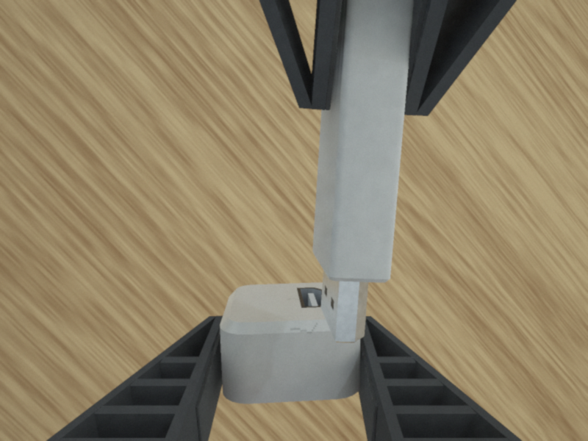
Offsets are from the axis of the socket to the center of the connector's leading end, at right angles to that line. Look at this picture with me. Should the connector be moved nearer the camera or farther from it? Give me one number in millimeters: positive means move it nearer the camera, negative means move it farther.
-37.1 mm
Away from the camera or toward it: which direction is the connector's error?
Toward the camera.
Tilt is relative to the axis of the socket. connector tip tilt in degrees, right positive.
-4.2
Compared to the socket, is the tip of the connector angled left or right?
Left.
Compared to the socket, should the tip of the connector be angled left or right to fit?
Right.
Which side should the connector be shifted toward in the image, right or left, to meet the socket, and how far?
Left, 5.3 mm
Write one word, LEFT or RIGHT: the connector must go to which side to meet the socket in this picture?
LEFT
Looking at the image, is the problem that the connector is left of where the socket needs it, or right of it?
It's right of it.
